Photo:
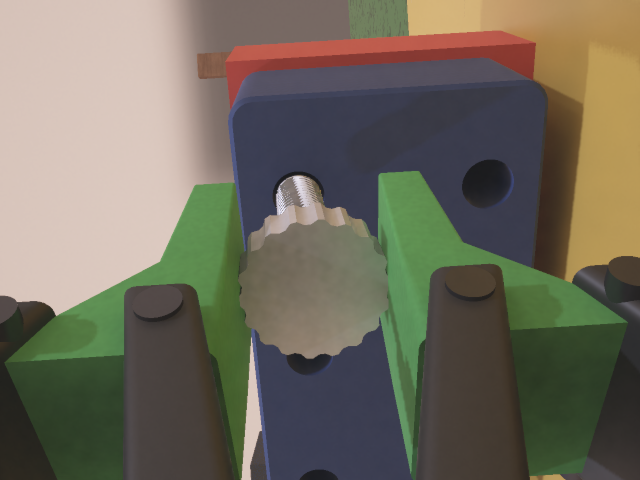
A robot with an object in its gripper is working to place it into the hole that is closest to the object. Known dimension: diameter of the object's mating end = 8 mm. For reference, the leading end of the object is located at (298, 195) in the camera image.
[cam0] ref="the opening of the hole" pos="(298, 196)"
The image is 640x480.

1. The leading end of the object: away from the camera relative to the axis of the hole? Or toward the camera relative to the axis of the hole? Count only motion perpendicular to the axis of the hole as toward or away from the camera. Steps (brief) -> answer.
Tip at (298, 195), hole at (298, 196)
Gap along the axis ≈ 2.4 mm
Pushed straight in, it lands at (298, 191)
Its miss has a component of 4.9 px toward the camera
Scale that way ≈ 5.3 px/mm
Offset = 4.9 / 5.3 = 0.9 mm
Answer: Toward
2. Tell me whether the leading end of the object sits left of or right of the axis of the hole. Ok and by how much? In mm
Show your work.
Tip at (298, 195), hole at (298, 196)
Gap along the axis ≈ 2.4 mm
Pushed straight in, it lands at (298, 191)
Its miss has a component of 0.1 px left
Scale that way ≈ 5.61 px/mm
Offset = 0.1 / 5.61 = 0.0 mm
Answer: 0.0 mm
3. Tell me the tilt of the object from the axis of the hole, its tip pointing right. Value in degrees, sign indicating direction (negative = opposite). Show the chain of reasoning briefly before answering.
Tip at (298, 195)
30 mm back along its center line: (311, 270)
If it were straight, that would be at (300, 272)
The difference has a component of 11.3 px right
At about 7.58 px/mm, that's 11.3 / 7.58 = 1.5 mm
Its tail end leans asin(1.5 / 30) = 3° that way, so its tip points left
Answer: -3
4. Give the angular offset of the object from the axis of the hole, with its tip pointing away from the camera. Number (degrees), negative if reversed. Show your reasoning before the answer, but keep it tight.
Tip at (298, 195)
30 mm back along its center line: (311, 270)
If it were straight, that would be at (300, 272)
The difference has a component of 2.0 px toward the camera
At about 6.79 px/mm, that's 2.0 / 6.79 = 0.3 mm
Its tail end leans asin(0.3 / 30) = 1° that way, so its tip points away from the camera
Answer: 1
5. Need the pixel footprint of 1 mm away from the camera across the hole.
5.3
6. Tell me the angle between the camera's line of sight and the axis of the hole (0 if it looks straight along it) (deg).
20
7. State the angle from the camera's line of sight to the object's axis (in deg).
19
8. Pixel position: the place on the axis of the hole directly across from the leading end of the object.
(298, 200)
